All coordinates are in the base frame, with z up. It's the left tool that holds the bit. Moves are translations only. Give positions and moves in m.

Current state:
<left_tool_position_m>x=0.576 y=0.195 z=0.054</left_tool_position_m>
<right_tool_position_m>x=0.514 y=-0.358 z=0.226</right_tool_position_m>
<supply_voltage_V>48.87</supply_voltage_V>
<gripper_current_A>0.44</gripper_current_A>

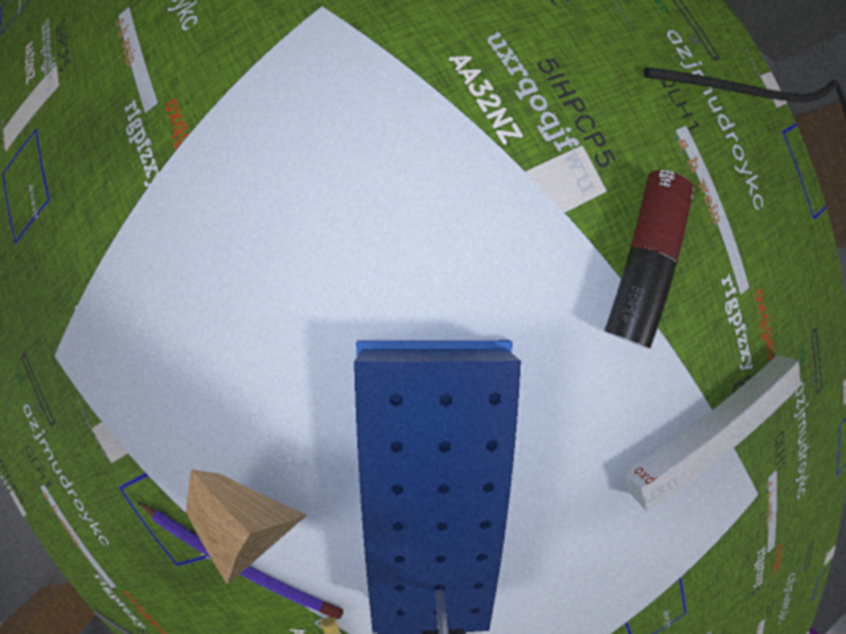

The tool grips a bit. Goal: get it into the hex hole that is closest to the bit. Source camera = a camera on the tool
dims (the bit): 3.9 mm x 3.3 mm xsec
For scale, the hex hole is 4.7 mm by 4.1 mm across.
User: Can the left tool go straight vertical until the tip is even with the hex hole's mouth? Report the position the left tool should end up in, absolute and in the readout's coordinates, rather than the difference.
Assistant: x=0.576 y=0.195 z=0.052

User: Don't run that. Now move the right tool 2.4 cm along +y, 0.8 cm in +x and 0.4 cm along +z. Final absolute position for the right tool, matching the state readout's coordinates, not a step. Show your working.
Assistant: Now at x=0.514 y=-0.358 z=0.226
Move by x=0.008 y=0.024 z=0.004
x: 0.514 + 0.008 = 0.522
y: -0.358 + 0.024 = -0.334
z: 0.226 + 0.004 = 0.230
Final answer: x=0.522 y=-0.334 z=0.230
